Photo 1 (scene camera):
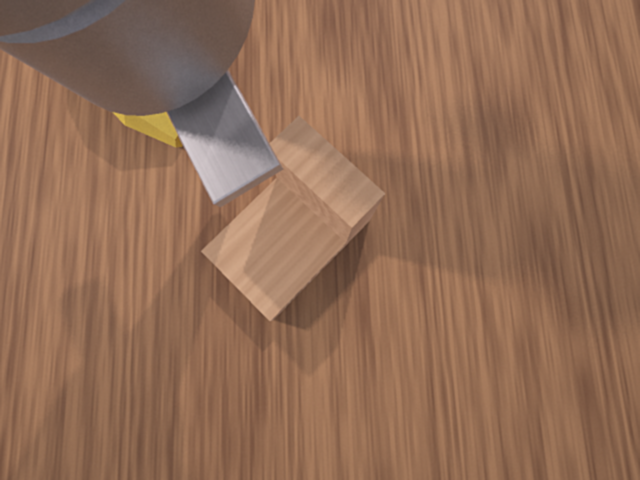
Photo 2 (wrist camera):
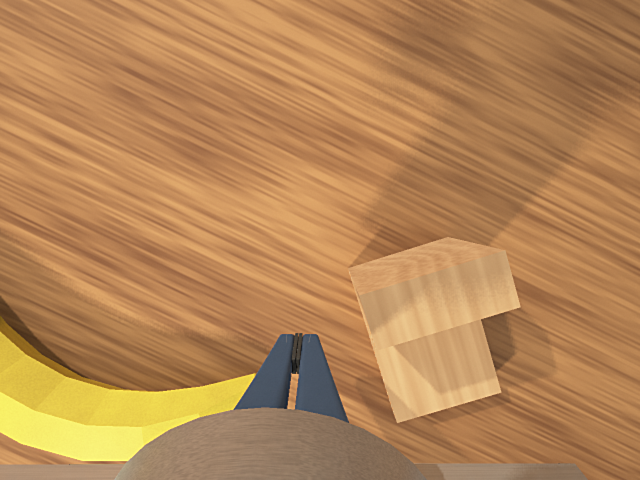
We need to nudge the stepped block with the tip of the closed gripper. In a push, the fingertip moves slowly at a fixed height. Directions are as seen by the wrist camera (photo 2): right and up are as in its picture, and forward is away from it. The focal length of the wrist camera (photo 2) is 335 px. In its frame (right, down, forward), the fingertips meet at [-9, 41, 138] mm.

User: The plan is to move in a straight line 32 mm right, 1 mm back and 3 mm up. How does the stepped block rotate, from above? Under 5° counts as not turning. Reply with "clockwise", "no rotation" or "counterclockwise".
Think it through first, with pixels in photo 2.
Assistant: The push goes from [299, 340] to [378, 333].
In photo 2, it goes mostly right.
The center of mass is at [422, 312]. Projected to the push's height, it's at [437, 327].
The push's line passes through the center of mass.
Pushing right, through the center of mass, slides it with almost no turn.
Answer: no rotation
